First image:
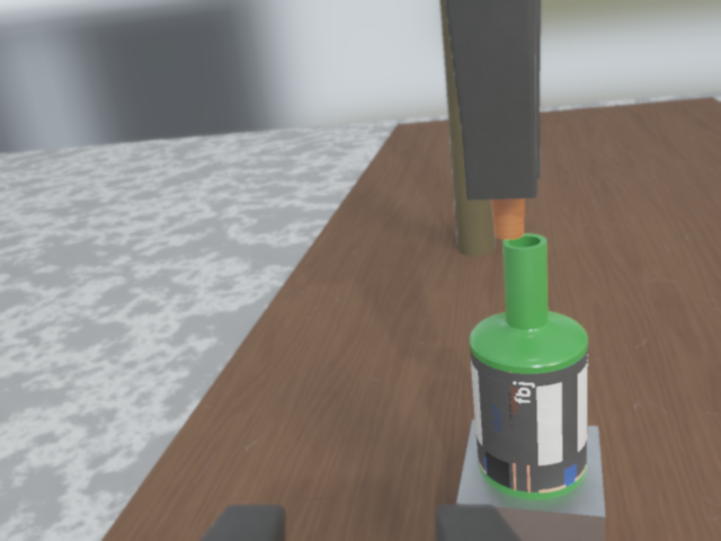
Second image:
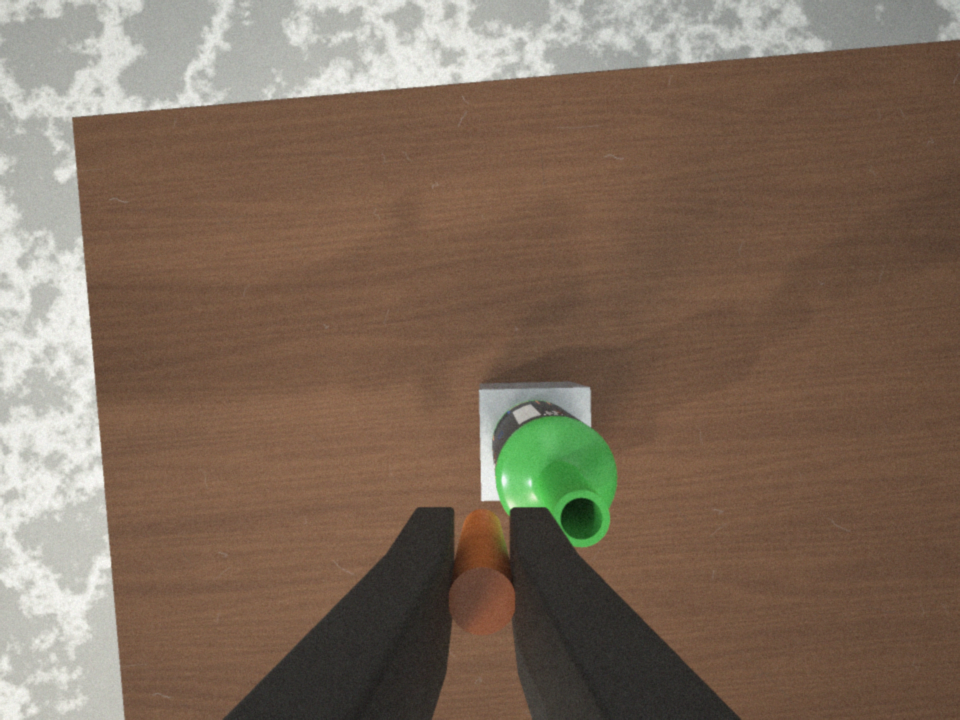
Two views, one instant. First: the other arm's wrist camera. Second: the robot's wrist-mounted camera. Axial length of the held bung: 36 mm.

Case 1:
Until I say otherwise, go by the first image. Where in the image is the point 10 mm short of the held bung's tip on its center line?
(508, 208)

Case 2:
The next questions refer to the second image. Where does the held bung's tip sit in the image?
(482, 527)

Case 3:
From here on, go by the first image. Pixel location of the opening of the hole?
(524, 241)

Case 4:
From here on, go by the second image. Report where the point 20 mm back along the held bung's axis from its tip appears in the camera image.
(482, 562)

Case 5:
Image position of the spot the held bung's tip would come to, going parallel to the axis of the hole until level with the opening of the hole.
(482, 508)

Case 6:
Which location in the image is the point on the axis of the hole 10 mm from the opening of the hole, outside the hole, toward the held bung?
(589, 531)

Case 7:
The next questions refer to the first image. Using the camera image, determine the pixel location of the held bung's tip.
(509, 234)

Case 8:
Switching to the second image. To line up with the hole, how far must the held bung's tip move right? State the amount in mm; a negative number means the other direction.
28.5

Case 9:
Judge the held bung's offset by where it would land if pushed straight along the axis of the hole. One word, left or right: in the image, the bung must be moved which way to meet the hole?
right

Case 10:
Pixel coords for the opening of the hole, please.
(581, 518)

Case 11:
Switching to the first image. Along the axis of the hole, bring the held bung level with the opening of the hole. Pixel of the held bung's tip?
(510, 271)

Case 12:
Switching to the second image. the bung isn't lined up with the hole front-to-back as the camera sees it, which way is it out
forward, toward the camera

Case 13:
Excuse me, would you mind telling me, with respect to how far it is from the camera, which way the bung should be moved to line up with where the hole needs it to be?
Farther from the camera
